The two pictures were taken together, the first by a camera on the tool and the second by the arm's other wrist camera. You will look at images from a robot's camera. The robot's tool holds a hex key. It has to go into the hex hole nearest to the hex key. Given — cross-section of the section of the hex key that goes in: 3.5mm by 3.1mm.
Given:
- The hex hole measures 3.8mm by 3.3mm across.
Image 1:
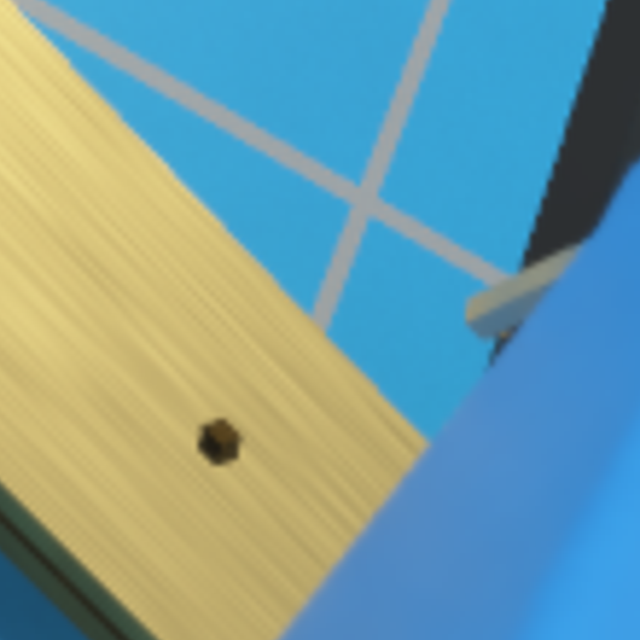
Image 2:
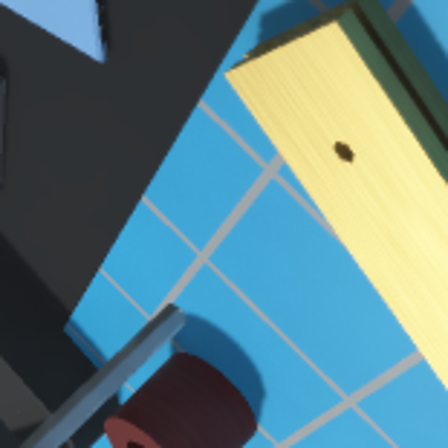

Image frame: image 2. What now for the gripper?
It's lined up and straight, so push it straight in.
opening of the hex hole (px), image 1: (219, 442)
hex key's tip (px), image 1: (483, 317)
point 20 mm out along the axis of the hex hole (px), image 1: (366, 372)
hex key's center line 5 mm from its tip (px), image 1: (527, 296)
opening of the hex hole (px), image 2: (344, 152)
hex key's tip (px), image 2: (178, 312)
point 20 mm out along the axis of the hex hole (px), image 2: (249, 243)
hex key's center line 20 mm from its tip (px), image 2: (70, 416)
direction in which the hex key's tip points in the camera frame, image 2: [0.69, -0.65, 0.32]
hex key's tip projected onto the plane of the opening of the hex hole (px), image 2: (344, 152)
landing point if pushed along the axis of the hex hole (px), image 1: (219, 442)
